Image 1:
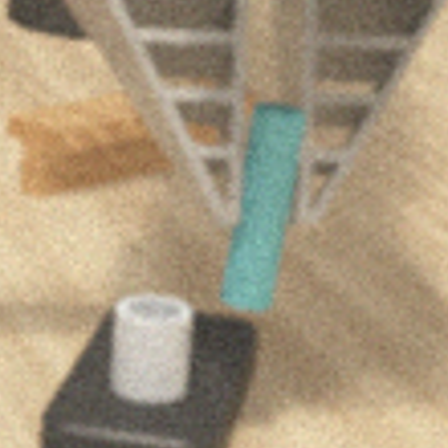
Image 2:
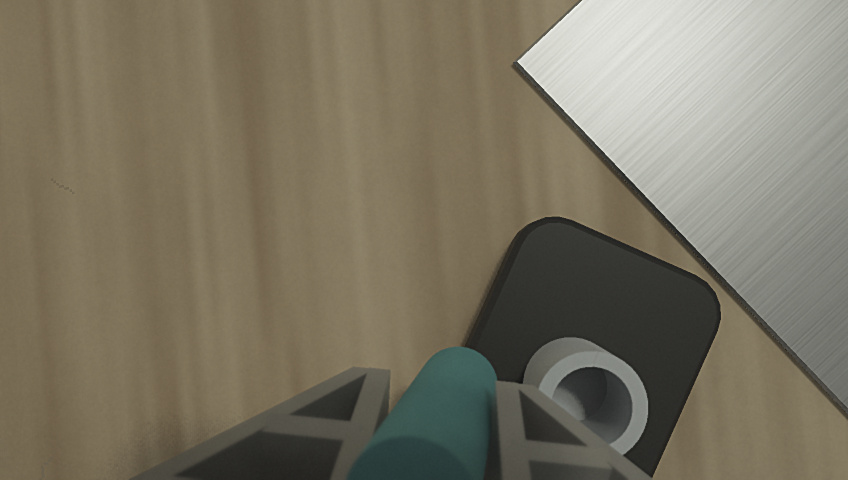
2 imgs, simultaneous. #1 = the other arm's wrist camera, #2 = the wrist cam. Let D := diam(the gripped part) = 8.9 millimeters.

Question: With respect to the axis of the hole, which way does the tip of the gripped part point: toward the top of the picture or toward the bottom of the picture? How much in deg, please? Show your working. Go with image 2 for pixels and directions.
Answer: Tip at [458, 385]
20 mm back along its center line: [435, 440]
If it were straight, that would be at [459, 429]
The difference has a component of 11.4 px toward the bottom of the picture
At about 12.05 px/mm, that's 11.4 / 12.05 = 0.9 mm
Its rear end leans asin(0.9 / 20) = 3° that way, so its tip points toward the top of the picture
So: 3° up
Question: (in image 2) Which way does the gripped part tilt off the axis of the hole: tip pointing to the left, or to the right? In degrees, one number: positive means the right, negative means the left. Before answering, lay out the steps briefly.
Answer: Tip at [458, 385]
20 mm back along its center line: [435, 440]
If it were straight, that would be at [459, 429]
The difference has a component of 23.9 px to the left
At about 11.99 px/mm, that's 23.9 / 11.99 = 2.0 mm
Its rear end leans asin(2.0 / 20) = 6° that way, so its tip points to the right
So: 6
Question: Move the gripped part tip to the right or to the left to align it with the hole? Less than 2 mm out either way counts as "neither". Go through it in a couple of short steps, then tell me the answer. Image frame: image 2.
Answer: Tip at [458, 385], hole at [591, 407]
Gap along the axis ≈ 2.1 mm
Pushed straight in, it lands at [458, 382]
Its miss has a component of 133.5 px to the left
Scale that way ≈ 8.77 px/mm
Offset = 133.5 / 8.77 = 15.2 mm
So: right
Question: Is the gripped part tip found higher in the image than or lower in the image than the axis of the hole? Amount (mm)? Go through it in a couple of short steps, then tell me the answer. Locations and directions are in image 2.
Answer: Tip at [458, 385], hole at [591, 407]
Gap along the axis ≈ 2.1 mm
Pushed straight in, it lands at [458, 382]
Its miss has a component of 24.0 px toward the top of the picture
Scale that way ≈ 8.77 px/mm
Offset = 24.0 / 8.77 = 2.7 mm
So: 2.7 mm higher
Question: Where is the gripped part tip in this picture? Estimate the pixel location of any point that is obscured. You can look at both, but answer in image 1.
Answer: [245, 302]
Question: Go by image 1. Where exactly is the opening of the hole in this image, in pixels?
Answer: [154, 309]
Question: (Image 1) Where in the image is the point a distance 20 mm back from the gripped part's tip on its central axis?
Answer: [266, 188]
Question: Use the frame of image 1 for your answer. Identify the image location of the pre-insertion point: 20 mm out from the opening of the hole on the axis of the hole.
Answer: [162, 196]
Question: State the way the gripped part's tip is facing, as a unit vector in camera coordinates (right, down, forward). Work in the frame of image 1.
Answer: [-0.14, 0.94, 0.30]
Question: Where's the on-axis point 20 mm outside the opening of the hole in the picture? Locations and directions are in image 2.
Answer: [637, 456]
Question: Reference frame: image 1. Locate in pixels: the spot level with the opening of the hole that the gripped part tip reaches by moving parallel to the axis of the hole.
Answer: [244, 313]
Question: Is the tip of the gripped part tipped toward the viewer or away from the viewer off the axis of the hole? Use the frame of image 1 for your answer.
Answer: toward
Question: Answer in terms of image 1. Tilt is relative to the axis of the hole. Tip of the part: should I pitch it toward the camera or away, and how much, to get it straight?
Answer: Away, 4°
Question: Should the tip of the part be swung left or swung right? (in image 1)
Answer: It should be swung right.
